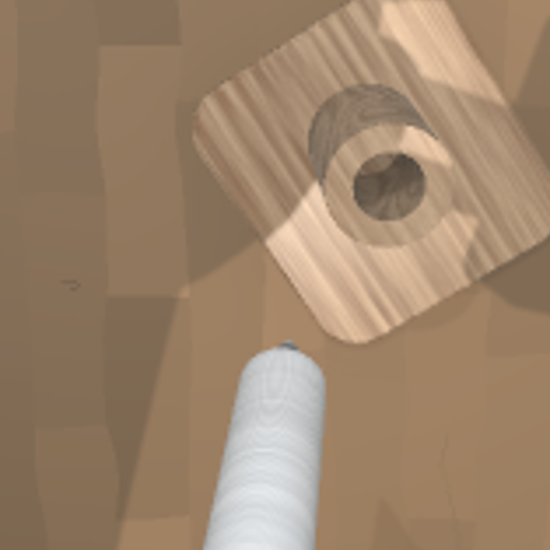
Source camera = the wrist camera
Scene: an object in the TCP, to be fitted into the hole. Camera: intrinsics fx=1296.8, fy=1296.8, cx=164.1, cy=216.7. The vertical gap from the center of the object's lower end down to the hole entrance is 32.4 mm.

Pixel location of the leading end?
(289, 343)
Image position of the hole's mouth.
(389, 186)
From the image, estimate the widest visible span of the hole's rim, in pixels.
74
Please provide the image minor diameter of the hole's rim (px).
68
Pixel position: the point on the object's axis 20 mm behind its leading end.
(278, 414)
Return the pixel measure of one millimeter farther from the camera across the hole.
6.1
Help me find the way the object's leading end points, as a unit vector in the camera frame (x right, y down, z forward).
[0.15, -0.33, 0.93]
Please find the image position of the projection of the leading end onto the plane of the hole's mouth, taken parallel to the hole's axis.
(272, 257)
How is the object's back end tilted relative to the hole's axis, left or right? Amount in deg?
8 deg left
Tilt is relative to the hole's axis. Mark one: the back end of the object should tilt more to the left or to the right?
right
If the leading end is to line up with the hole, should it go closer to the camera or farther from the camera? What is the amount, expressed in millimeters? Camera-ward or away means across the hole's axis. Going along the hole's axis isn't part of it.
4.9 mm closer
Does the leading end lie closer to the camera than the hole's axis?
no
